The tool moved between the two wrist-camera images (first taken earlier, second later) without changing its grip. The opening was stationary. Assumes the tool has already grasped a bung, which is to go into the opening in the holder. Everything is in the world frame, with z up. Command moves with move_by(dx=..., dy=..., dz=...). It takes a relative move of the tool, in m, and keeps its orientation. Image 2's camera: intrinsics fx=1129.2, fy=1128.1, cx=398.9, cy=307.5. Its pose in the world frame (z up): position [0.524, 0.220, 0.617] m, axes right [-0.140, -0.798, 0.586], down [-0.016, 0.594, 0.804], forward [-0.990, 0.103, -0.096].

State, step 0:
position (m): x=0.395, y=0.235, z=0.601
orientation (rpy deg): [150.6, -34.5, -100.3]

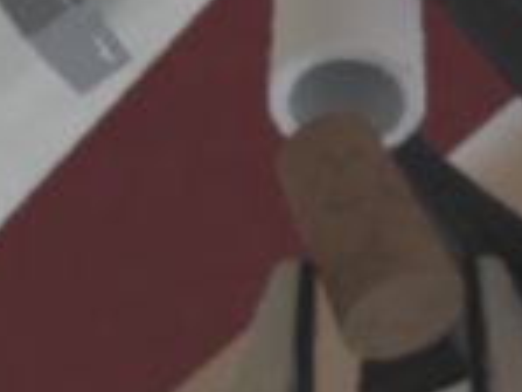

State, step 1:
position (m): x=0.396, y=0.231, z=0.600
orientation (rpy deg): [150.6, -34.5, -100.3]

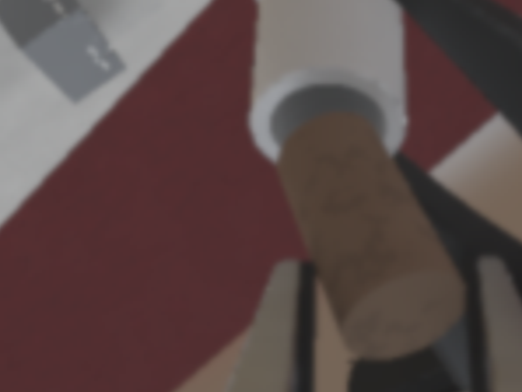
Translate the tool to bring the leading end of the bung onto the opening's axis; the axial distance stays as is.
move_by(dx=0.000, dy=0.000, dz=0.000)

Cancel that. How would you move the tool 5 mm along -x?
move_by(dx=-0.005, dy=0.000, dz=0.000)

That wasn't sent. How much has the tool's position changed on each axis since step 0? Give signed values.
x=0.001, y=-0.004, z=-0.001
